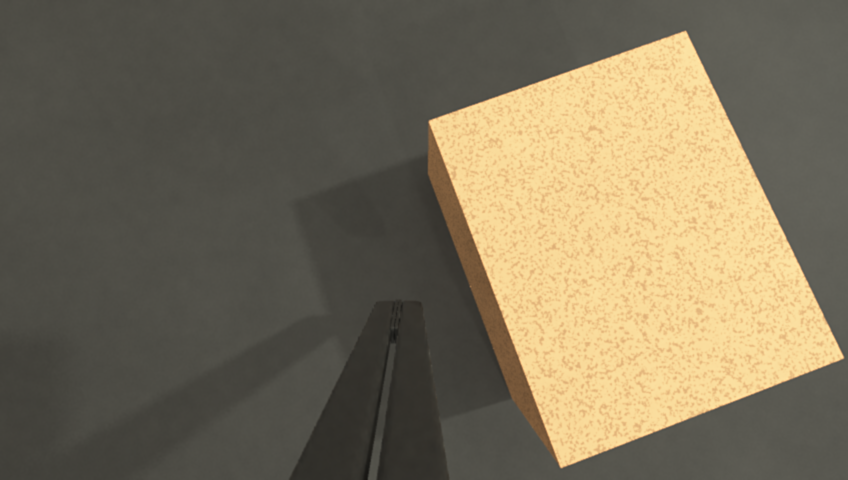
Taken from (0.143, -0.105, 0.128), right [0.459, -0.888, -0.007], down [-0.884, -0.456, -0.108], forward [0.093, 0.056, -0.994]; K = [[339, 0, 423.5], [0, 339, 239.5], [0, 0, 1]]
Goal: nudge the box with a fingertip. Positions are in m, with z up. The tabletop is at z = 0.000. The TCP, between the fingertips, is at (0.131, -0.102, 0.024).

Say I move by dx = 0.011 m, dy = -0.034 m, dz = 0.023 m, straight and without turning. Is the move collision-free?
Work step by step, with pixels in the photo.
Path of the gripper's tip: (399, 306) to (541, 340)
Height above the table: 0.024 m to 0.047 m
After 0.025 m, a finger hits the box at (501, 321).
Answer: No
